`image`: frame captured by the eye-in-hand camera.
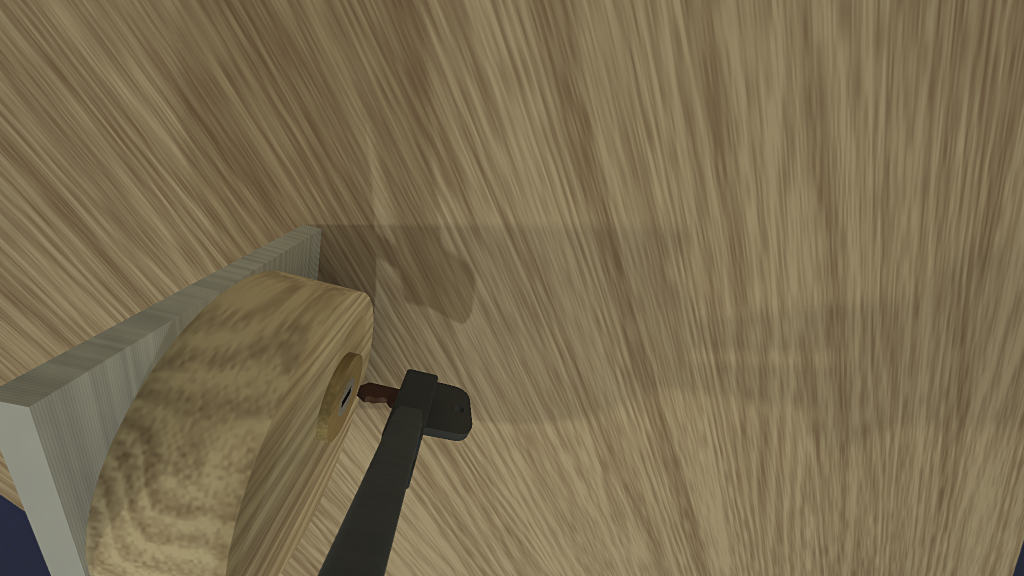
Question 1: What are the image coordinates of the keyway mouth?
[346, 396]
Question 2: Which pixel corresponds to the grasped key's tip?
[358, 390]
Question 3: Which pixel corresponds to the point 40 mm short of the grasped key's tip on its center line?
[460, 412]
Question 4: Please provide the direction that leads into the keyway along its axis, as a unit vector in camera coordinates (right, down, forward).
[-0.96, -0.26, -0.11]
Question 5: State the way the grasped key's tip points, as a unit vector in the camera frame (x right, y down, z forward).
[-0.89, -0.31, -0.33]
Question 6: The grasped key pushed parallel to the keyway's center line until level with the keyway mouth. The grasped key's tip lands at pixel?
[350, 388]
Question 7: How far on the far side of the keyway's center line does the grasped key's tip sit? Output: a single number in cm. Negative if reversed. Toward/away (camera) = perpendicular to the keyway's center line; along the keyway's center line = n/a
+0.2
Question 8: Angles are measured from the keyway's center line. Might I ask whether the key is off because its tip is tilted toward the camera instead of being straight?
Yes
